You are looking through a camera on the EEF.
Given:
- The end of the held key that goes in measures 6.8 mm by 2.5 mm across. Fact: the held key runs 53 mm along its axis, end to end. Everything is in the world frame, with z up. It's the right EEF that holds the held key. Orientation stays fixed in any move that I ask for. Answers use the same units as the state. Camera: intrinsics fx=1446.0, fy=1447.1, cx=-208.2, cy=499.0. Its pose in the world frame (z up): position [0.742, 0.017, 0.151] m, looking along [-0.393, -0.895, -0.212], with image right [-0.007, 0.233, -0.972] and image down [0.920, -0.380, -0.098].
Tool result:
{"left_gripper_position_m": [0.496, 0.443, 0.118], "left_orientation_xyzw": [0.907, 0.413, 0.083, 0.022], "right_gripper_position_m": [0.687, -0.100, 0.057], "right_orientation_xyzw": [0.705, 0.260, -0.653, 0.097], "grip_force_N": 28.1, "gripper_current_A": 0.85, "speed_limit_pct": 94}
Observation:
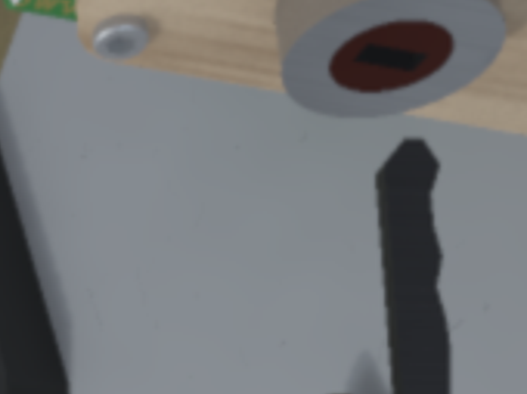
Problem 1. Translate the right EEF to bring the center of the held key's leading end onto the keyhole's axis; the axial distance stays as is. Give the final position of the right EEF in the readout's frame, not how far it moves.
[0.687, -0.100, 0.058]
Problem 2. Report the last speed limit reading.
94%
